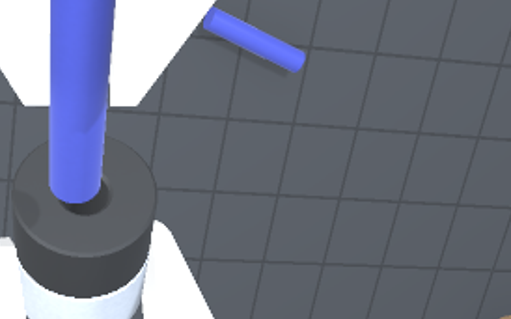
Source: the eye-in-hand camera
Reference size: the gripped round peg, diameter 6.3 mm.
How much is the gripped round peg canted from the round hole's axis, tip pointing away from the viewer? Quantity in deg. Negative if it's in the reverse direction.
1
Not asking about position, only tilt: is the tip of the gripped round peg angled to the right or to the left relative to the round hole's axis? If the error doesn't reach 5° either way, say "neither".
neither
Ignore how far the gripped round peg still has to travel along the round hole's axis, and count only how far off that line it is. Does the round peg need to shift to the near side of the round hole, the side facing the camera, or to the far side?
far
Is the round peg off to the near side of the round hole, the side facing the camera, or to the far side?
near
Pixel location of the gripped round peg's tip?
(74, 181)
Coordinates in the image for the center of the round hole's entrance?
(84, 191)
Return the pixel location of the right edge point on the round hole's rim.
(109, 193)
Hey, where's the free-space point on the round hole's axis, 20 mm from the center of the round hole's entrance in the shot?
(90, 85)
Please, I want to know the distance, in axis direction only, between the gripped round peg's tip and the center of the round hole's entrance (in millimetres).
10
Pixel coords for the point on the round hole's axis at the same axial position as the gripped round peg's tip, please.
(87, 140)
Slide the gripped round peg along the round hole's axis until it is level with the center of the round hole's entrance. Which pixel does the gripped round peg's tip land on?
(72, 230)
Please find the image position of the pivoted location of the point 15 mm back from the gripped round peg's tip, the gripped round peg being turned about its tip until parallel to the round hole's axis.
(78, 95)
